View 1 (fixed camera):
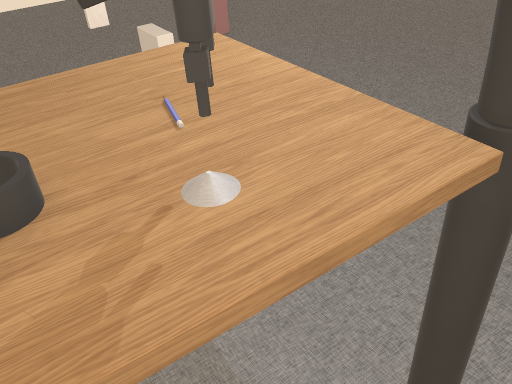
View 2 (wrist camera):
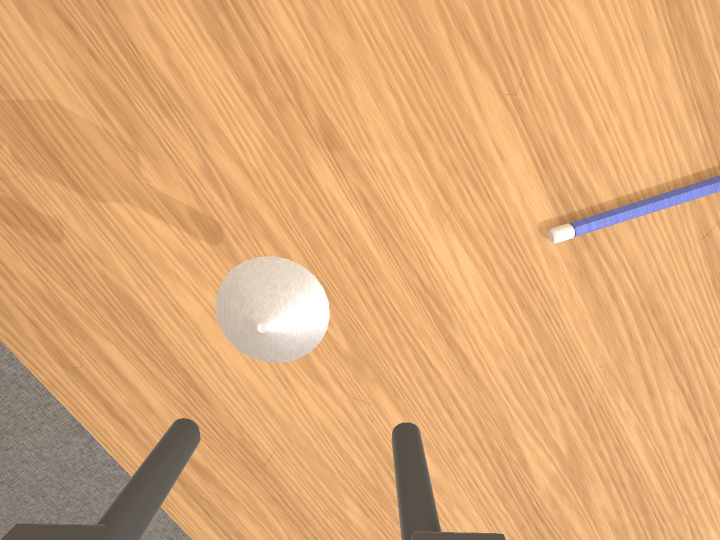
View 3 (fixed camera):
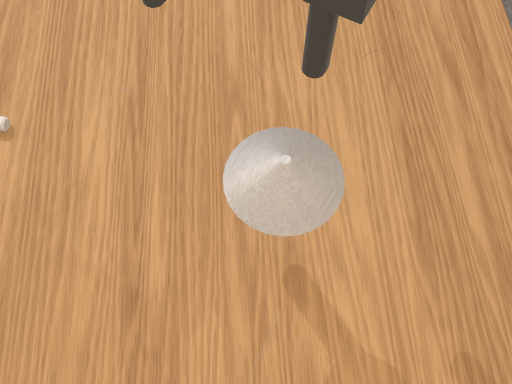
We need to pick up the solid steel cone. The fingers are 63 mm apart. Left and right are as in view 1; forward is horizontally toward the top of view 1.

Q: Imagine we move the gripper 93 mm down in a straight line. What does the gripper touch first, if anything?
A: The solid steel cone
